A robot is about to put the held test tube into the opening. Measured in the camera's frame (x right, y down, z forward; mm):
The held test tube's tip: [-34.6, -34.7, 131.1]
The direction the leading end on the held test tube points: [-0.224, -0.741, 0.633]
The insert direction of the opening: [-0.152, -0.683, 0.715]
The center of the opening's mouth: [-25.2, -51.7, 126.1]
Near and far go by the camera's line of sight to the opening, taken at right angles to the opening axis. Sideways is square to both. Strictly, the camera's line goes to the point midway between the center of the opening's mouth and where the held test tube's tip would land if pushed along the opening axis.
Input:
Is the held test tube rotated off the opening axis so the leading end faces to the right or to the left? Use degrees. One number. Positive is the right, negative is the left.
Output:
-5

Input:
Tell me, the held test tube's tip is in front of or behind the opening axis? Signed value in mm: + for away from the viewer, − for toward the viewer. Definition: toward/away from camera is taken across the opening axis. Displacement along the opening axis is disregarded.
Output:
+17

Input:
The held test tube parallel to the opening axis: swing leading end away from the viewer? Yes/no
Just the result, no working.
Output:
Yes

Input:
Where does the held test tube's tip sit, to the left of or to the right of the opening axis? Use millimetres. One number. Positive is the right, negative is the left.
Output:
-7
